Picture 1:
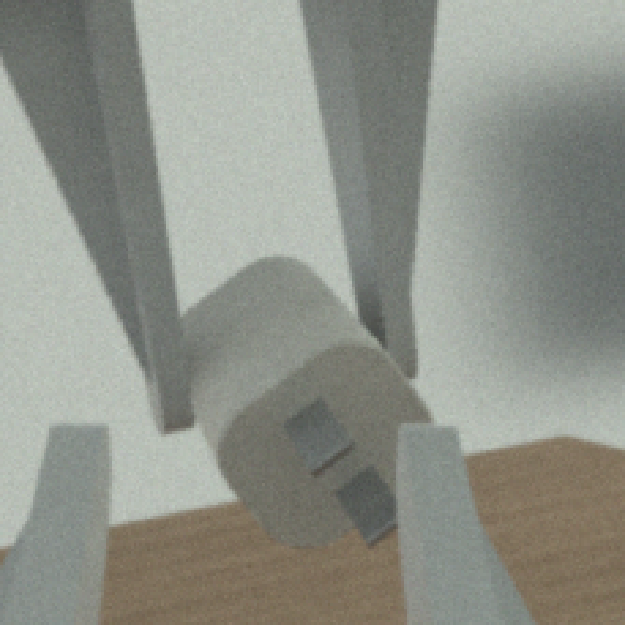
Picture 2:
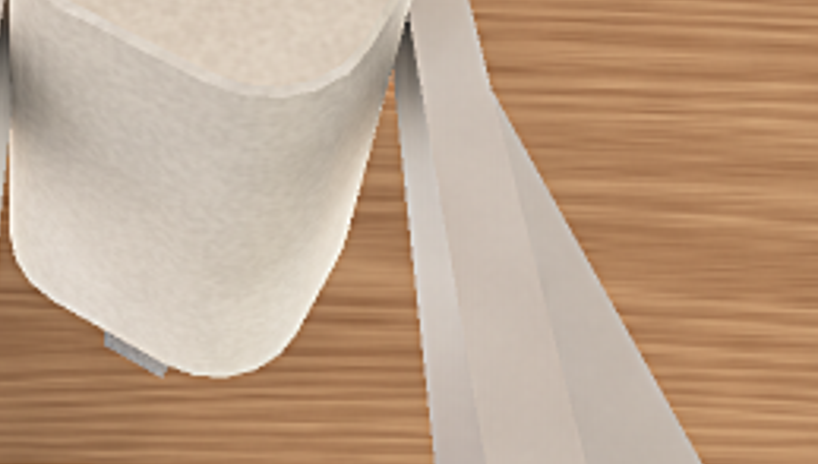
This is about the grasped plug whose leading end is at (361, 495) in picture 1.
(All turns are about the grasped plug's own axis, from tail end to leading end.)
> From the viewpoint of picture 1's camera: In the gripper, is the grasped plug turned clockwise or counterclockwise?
Counterclockwise
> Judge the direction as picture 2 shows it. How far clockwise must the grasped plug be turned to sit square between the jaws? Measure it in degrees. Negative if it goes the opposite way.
-28.6
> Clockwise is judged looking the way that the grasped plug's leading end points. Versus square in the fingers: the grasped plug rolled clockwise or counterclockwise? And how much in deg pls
Clockwise, 28.6 degrees
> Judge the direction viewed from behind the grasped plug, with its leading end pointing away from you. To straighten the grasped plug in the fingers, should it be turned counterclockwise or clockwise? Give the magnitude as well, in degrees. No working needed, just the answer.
Counterclockwise, 28.6 degrees
